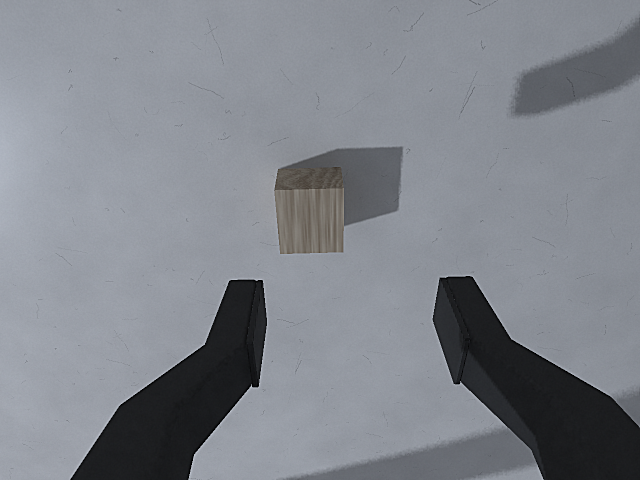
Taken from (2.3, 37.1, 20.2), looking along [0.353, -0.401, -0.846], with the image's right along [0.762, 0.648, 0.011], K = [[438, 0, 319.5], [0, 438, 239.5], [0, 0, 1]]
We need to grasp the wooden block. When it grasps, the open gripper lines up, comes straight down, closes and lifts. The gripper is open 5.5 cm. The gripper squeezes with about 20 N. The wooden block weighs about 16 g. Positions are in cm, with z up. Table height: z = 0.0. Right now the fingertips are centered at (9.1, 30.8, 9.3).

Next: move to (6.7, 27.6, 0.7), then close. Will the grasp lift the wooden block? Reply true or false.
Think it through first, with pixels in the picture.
Open fingertips: (204, 204) and (314, 202)
Their height above the table: 0.7 cm
Way in: a finger hits the wooden block at (317, 202).
Answer: false

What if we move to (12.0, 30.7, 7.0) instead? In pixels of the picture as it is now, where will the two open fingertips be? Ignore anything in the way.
(329, 302) and (469, 300)

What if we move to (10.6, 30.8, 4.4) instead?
(305, 244) and (432, 242)

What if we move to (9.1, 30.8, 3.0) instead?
(278, 209) and (402, 207)

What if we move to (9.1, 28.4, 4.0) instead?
(243, 256) and (366, 254)
